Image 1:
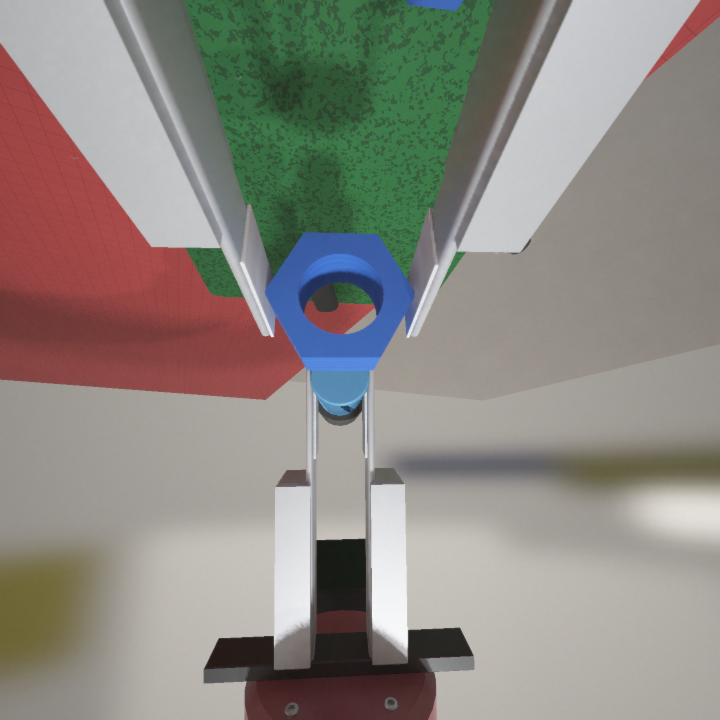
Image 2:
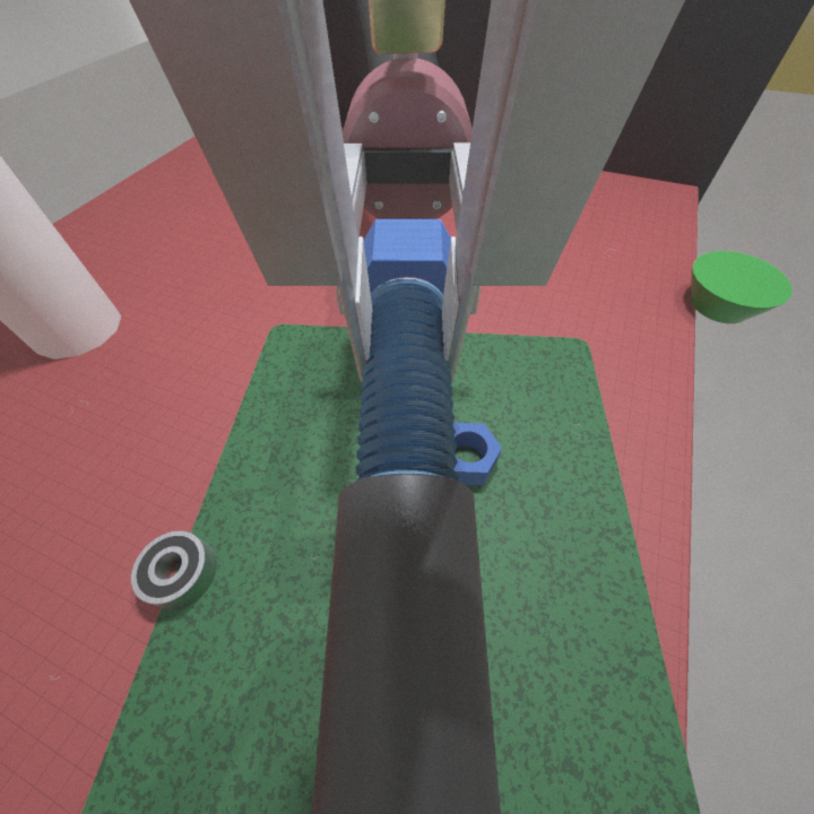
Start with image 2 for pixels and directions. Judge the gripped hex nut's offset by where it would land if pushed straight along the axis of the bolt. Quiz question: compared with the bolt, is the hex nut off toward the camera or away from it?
Away from it
